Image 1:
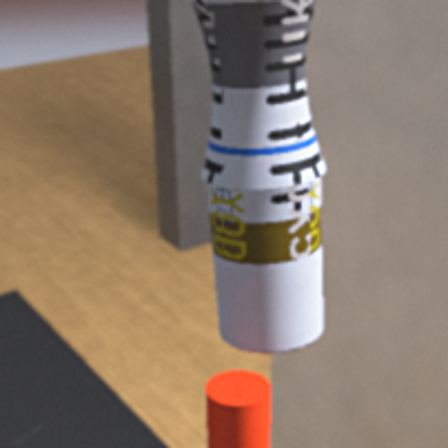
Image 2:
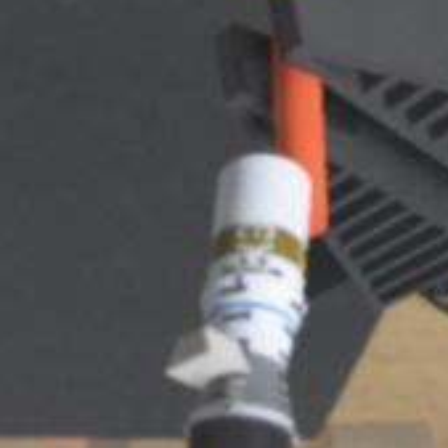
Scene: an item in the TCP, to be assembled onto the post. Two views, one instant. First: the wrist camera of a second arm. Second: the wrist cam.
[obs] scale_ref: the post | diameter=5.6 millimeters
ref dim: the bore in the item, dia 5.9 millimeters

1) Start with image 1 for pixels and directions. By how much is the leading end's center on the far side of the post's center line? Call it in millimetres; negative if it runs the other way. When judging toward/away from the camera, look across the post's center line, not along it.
8.8
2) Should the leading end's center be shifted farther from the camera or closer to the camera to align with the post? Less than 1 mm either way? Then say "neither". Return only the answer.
Closer
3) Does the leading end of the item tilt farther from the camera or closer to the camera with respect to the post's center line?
Closer
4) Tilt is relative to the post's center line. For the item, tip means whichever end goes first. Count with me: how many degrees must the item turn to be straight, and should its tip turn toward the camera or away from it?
4.1 degrees, away from the camera.
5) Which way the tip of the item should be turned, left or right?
It should be turned to the left.
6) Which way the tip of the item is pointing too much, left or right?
It points too much to the right.
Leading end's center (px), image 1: (270, 331)
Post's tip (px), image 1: (238, 387)
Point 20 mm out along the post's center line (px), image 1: (236, 158)
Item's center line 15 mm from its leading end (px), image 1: (263, 172)
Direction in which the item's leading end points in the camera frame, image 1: [0.06, 0.87, 0.49]
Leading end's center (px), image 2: (264, 182)
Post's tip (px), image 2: (302, 223)
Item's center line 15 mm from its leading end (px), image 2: (253, 303)
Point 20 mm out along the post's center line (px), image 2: (307, 379)
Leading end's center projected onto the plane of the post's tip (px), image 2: (264, 178)
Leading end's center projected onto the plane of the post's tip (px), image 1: (270, 336)
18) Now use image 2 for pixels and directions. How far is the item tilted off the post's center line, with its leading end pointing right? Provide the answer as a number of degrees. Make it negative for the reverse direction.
5.3
